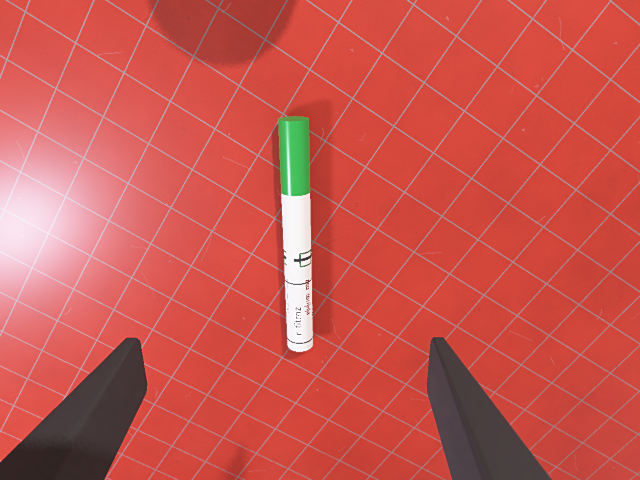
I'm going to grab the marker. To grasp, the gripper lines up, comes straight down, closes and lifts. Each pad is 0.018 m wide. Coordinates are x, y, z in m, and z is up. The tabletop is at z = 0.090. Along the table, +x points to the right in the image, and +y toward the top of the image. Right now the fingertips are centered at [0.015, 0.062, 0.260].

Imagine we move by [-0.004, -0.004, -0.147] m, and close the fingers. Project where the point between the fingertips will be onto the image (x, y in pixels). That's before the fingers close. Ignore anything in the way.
[297, 199]

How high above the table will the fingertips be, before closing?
0.023 m

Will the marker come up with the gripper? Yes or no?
No

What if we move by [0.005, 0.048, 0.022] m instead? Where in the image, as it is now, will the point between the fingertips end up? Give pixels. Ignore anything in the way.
[296, 220]

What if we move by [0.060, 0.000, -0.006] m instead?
[511, 351]

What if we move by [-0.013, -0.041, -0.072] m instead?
[269, 339]

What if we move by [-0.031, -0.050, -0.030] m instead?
[207, 429]

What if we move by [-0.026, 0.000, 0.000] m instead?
[187, 362]

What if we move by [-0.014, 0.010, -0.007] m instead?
[232, 314]
